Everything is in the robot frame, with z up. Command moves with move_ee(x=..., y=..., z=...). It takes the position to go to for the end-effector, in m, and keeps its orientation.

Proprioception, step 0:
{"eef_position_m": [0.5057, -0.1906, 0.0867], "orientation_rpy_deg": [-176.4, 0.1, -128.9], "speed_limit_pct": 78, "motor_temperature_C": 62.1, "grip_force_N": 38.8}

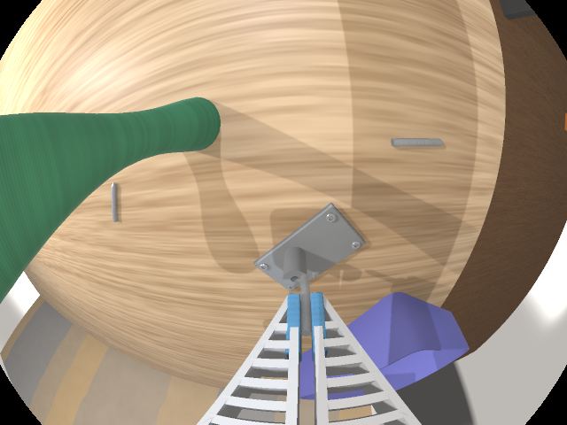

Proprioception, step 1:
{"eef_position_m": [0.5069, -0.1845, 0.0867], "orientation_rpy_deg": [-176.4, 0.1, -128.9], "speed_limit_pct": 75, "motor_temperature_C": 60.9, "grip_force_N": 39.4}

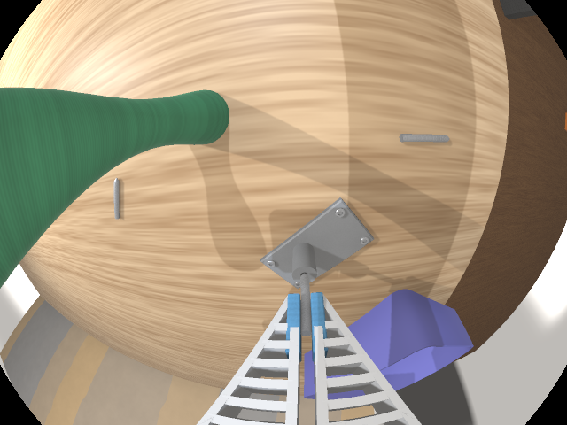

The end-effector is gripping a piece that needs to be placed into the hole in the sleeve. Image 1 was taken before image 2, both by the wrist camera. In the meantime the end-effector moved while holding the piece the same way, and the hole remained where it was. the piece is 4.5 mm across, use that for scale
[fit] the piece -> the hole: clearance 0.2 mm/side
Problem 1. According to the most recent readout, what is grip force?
39.4 N

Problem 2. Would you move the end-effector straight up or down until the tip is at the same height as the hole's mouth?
move_ee(x=0.5069, y=-0.1845, z=0.0847)

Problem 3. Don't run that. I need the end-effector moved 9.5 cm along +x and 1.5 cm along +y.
move_ee(x=0.6019, y=-0.1695, z=0.0867)

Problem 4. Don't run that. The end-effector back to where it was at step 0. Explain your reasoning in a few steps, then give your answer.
Now at [0.5069, -0.1845, 0.0867]
Move by [-0.0012, -0.0061, 0.0000]
x: 0.5069 - 0.0012 = 0.5057
y: -0.1845 - 0.0061 = -0.1906
z: 0.0867 + 0.0000 = 0.0867
Answer: move_ee(x=0.5057, y=-0.1906, z=0.0867)
